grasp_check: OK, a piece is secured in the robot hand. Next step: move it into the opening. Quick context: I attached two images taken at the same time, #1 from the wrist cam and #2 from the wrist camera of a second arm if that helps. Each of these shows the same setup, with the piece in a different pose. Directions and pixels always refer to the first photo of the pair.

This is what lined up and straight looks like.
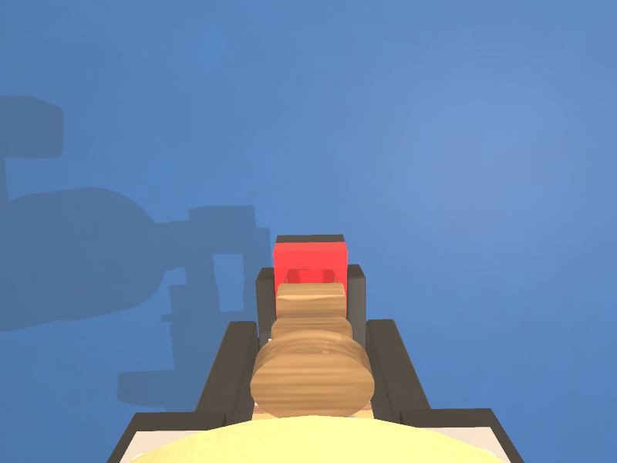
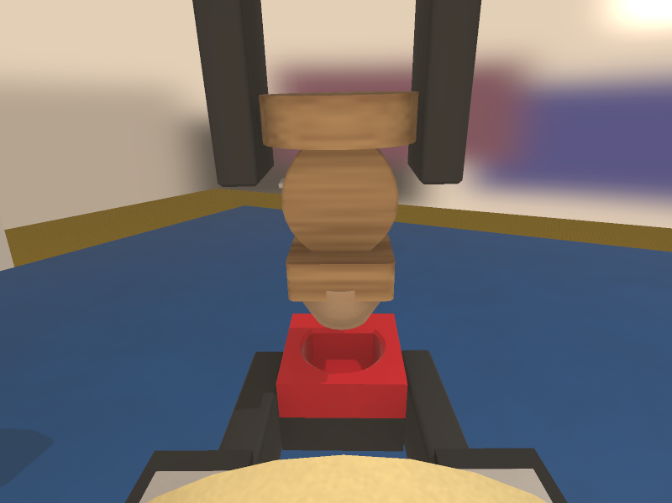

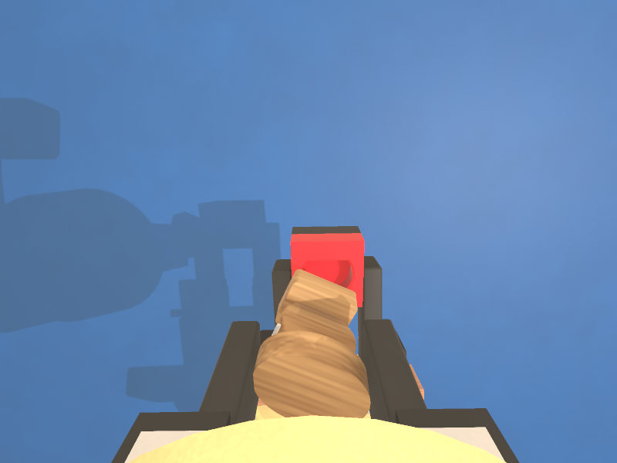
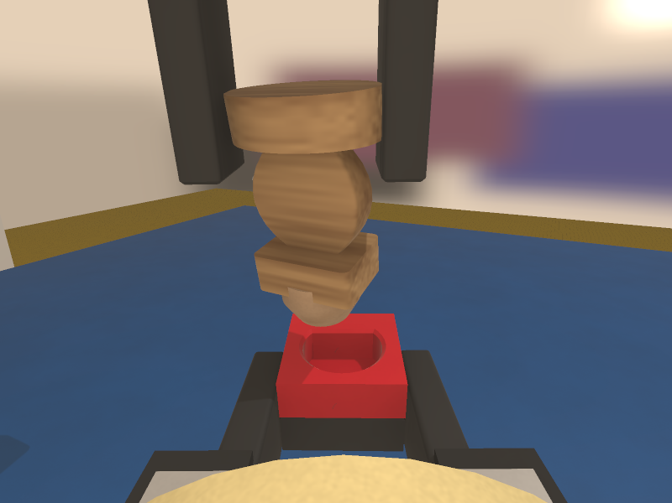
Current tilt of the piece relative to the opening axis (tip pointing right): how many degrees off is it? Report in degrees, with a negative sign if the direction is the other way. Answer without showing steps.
3

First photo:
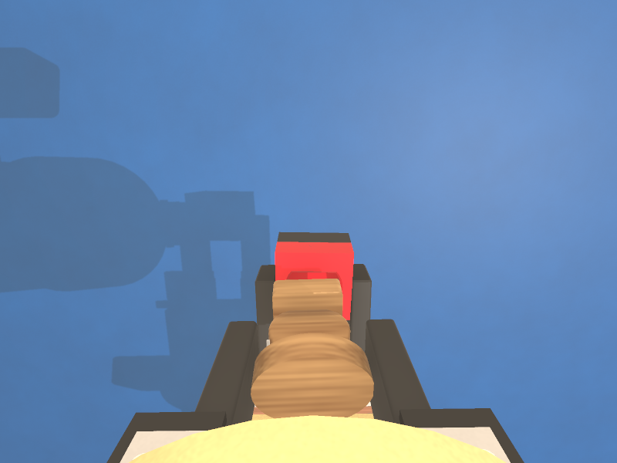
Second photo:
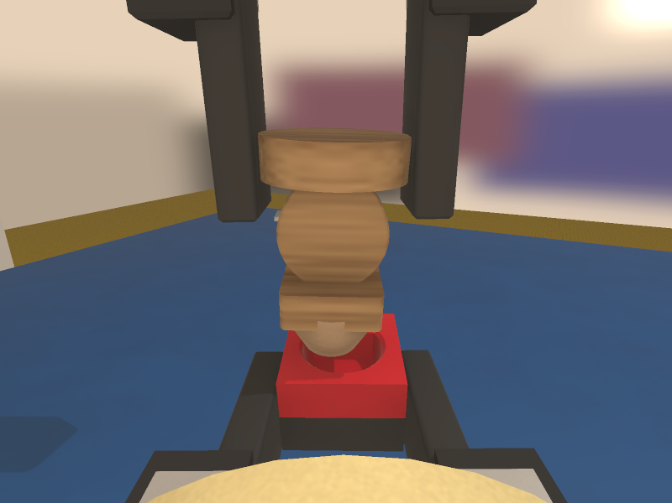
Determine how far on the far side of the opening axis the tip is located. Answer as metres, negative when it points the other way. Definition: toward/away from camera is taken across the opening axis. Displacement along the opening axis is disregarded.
-0.0002
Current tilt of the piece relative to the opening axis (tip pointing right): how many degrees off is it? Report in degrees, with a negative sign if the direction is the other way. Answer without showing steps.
-2

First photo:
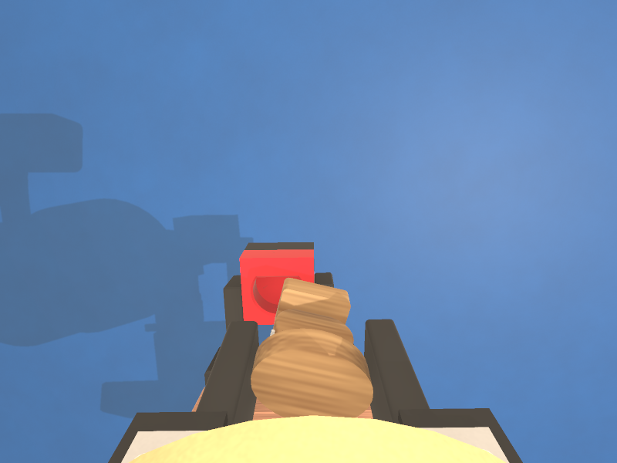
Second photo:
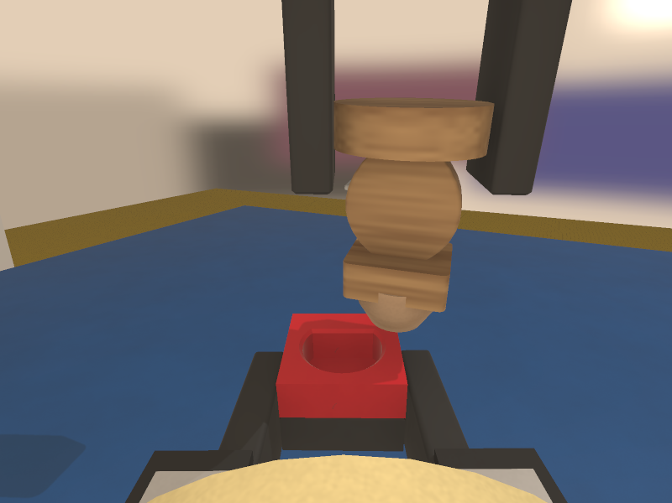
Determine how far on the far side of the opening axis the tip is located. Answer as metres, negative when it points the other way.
-0.0044
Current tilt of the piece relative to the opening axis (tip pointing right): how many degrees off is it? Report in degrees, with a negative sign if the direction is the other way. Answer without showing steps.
-1

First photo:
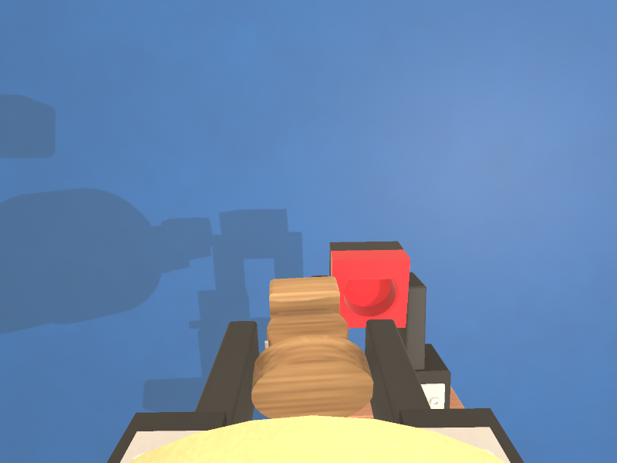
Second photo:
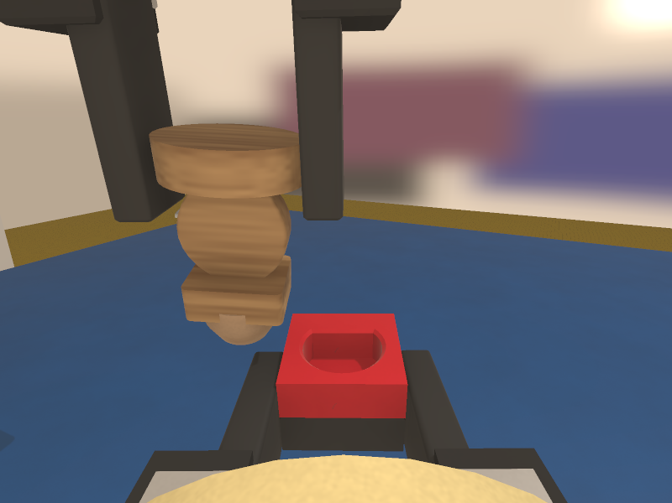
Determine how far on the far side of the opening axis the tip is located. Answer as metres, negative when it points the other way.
-0.0099
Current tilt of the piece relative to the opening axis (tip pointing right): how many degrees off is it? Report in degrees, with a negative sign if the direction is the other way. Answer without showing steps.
-3
